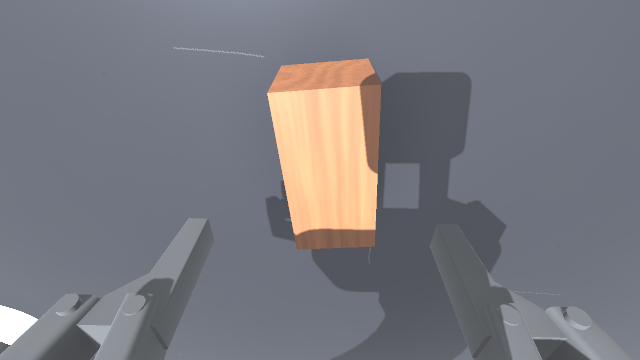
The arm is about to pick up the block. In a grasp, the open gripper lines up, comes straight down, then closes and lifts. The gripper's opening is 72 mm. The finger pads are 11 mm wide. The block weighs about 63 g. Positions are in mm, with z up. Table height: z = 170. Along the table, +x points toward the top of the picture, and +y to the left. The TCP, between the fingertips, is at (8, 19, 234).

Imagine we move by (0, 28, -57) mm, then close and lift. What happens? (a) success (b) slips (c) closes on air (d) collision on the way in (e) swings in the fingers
d

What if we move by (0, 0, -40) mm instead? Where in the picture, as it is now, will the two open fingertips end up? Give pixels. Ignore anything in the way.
(241, 164) and (405, 167)

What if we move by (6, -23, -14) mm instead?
(285, 192) and (490, 196)

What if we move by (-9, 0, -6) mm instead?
(222, 234) and (422, 239)

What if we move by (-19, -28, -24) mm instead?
(303, 222) and (470, 226)
